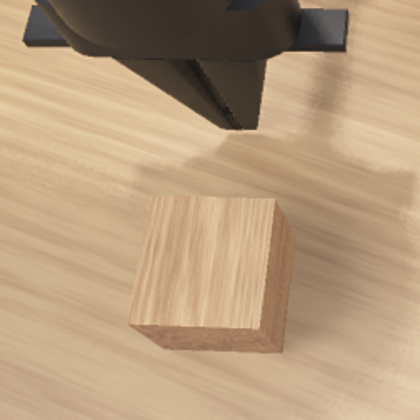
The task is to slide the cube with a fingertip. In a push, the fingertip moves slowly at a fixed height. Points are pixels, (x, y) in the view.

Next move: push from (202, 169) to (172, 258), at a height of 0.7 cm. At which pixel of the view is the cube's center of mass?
(218, 276)

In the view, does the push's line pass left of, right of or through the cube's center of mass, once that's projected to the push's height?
Left of it

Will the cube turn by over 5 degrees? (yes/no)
yes
